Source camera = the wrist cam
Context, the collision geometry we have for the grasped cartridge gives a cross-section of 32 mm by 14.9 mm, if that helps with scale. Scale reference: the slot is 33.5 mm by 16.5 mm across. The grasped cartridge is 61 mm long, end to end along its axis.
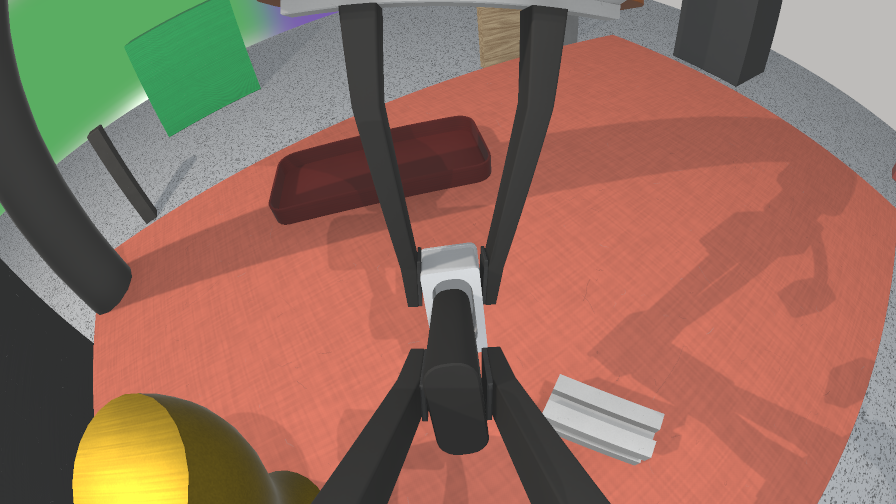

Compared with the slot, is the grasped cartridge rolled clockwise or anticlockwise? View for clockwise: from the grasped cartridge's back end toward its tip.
anticlockwise
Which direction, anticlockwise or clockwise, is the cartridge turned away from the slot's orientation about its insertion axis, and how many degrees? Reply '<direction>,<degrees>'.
anticlockwise,2
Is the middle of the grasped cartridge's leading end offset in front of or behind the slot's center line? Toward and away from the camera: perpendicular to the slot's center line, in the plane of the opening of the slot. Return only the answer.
behind
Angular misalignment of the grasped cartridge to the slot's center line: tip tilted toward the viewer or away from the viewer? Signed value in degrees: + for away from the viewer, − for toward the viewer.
8
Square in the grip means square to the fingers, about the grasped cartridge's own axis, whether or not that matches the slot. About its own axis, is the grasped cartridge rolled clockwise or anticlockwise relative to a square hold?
anticlockwise
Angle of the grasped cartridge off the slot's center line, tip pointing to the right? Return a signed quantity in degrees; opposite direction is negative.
1
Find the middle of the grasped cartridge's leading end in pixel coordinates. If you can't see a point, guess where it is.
(455, 325)
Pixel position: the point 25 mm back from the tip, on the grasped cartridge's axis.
(455, 353)
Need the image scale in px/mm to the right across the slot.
2.4
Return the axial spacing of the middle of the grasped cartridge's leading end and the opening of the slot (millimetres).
2.3 mm
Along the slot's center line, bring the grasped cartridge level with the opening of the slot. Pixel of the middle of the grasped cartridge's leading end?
(455, 322)
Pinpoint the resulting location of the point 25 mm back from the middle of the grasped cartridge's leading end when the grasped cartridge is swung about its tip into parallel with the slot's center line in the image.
(458, 361)
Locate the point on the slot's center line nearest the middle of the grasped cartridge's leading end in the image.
(456, 318)
